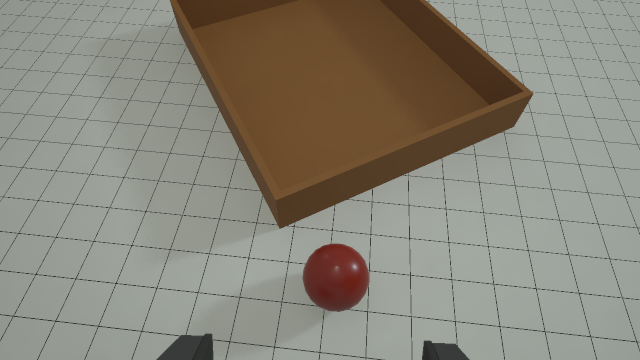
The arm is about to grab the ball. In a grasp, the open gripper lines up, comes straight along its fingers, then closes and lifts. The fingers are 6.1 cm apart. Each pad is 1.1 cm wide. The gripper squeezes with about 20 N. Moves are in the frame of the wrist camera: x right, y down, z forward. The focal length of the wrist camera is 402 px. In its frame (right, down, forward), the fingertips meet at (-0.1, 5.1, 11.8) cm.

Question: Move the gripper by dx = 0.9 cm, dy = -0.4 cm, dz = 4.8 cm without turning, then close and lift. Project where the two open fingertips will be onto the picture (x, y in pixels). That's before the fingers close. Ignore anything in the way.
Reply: (267, 290) and (414, 294)

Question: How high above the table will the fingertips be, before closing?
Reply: 2.8 cm

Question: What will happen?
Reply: The fingers miss it, and close on air.

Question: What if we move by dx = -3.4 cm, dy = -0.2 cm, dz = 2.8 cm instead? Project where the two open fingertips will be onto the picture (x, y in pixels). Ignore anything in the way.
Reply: (139, 311) and (307, 316)

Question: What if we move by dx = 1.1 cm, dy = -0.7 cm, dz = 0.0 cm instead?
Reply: (252, 324) and (461, 331)

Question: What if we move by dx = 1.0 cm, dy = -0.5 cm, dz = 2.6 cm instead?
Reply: (260, 304) and (431, 309)

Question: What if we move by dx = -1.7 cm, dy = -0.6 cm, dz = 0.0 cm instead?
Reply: (156, 328) and (364, 335)

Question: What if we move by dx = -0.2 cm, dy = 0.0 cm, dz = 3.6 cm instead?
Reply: (233, 309) and (392, 314)

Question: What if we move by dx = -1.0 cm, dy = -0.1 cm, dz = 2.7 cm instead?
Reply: (204, 314) and (373, 319)
